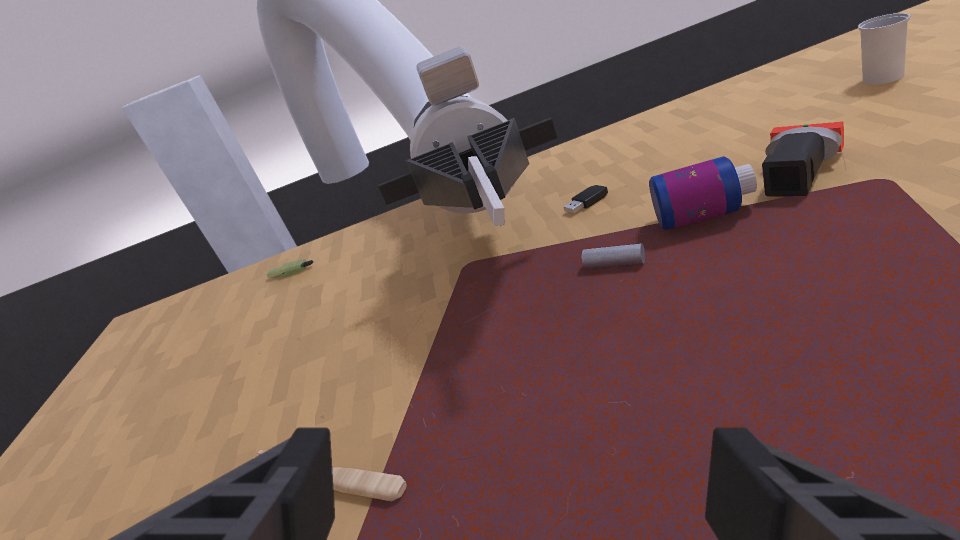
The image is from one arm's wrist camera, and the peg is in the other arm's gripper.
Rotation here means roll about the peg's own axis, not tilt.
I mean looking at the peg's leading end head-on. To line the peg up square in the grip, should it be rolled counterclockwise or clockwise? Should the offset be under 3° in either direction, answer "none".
Counterclockwise
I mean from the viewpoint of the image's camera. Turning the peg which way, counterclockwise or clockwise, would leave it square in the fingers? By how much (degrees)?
Counterclockwise, 16°
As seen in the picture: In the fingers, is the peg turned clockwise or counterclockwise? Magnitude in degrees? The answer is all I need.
Clockwise, 16°
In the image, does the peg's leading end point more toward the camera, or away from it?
Toward
